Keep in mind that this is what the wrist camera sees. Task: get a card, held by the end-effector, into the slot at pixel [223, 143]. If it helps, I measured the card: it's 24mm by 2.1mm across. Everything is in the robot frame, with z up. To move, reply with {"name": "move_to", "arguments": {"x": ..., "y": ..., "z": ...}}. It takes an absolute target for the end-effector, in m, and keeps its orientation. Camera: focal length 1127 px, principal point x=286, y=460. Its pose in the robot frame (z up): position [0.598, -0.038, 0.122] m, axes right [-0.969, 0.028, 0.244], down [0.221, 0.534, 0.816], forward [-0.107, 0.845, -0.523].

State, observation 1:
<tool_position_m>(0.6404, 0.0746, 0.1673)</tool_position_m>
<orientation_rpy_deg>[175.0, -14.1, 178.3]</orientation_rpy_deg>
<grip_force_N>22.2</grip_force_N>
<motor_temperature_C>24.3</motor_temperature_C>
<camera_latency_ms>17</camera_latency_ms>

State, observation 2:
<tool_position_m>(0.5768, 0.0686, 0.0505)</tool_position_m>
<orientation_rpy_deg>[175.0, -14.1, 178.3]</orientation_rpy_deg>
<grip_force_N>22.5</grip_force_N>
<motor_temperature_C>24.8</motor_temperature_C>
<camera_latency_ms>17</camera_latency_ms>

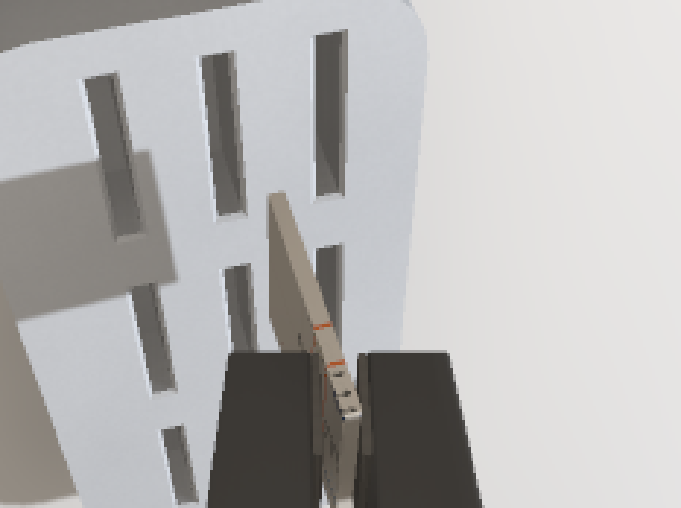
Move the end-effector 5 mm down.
{"name": "move_to", "arguments": {"x": 0.5768, "y": 0.0686, "z": 0.0455}}

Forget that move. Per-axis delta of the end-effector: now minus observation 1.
(-0.0636, -0.0060, -0.1168)

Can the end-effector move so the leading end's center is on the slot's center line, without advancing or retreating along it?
{"name": "move_to", "arguments": {"x": 0.5805, "y": 0.0580, "z": 0.0505}}
